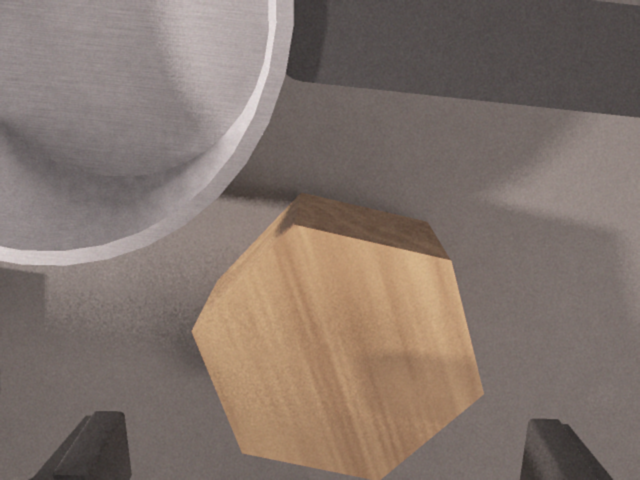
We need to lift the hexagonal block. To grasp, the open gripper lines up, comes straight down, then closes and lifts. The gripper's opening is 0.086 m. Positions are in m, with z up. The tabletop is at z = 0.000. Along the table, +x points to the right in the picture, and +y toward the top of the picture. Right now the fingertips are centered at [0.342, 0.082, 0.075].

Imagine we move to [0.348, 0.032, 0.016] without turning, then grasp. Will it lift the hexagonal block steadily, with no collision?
No

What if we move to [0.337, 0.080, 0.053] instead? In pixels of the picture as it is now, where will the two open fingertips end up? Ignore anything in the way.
[140, 394] and [474, 399]

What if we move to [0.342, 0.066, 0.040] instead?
[176, 409] and [476, 415]
